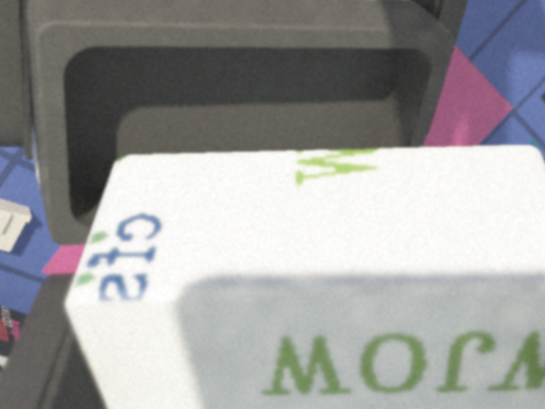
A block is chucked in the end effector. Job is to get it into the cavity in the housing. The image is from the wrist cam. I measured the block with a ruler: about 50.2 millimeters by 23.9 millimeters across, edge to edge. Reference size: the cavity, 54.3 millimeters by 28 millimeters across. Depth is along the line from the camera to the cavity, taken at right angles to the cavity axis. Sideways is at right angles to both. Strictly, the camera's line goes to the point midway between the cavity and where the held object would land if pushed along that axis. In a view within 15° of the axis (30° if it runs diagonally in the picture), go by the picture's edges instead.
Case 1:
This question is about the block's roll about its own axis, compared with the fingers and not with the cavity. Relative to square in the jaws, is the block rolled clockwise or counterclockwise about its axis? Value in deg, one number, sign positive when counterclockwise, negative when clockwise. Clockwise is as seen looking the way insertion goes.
0.0
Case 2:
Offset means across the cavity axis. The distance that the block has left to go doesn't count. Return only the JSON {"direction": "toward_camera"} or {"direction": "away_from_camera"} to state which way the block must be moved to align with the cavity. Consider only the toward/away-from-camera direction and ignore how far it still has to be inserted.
{"direction": "toward_camera"}
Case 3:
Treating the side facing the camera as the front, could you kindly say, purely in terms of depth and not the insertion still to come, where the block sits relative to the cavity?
Behind it
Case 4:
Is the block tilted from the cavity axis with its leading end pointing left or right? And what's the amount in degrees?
Right, 20.1 deg
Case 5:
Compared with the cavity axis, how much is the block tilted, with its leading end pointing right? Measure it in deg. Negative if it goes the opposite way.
20.1
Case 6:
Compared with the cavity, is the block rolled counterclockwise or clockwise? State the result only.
Counterclockwise
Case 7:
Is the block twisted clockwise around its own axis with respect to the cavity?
No
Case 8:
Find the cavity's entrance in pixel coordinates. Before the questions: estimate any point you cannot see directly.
(258, 138)
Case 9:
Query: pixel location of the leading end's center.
(327, 226)
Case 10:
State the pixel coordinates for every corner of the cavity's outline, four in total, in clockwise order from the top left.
(61, 45), (438, 48), (393, 201), (70, 231)
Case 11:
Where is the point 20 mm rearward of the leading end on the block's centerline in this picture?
(330, 346)
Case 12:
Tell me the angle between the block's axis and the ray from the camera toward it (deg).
39.6 deg
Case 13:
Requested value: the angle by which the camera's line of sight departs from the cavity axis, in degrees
36.0 deg
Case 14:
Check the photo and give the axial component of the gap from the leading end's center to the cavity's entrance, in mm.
22.8 mm
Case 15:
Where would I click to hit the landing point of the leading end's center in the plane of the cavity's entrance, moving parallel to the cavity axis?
(267, 137)
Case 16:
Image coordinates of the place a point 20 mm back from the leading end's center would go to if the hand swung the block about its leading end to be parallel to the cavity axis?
(399, 334)
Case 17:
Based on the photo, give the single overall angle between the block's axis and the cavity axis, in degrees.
22.3 deg
